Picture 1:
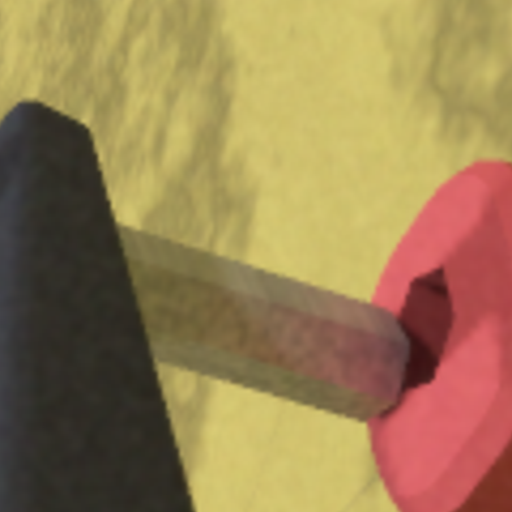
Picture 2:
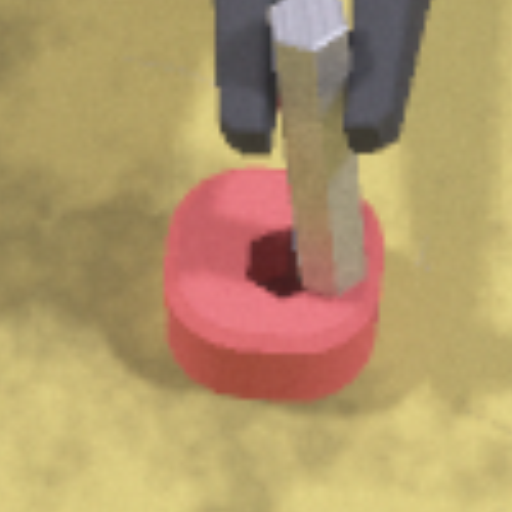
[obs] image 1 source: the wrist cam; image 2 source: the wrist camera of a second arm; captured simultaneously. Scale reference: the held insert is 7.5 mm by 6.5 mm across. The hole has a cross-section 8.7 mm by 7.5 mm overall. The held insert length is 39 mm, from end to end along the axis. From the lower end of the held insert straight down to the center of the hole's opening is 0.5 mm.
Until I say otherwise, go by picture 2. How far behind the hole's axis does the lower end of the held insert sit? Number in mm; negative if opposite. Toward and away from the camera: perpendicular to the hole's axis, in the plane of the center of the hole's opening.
-1

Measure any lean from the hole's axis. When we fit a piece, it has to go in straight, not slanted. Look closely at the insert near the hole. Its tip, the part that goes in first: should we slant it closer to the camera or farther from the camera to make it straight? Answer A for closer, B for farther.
B

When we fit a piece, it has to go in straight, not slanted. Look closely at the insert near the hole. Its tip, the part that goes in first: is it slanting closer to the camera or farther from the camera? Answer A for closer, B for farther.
A

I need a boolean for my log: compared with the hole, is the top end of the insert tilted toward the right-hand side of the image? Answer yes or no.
no

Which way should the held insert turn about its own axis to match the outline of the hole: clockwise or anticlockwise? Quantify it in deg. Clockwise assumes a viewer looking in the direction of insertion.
13 degrees clockwise

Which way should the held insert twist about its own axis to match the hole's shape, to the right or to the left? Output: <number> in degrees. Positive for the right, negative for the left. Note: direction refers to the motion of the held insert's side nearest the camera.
-13
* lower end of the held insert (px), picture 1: [381, 367]
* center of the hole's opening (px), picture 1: [422, 329]
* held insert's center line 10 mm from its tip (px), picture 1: [253, 327]
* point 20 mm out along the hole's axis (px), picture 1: [140, 247]
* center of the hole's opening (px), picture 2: [285, 262]
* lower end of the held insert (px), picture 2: [331, 268]
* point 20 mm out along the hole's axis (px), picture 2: [290, 156]
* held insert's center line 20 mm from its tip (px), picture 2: [319, 146]
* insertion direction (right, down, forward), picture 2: [-0.01, 0.46, 0.89]
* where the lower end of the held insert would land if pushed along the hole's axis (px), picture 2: [331, 270]
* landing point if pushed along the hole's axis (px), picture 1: [388, 369]
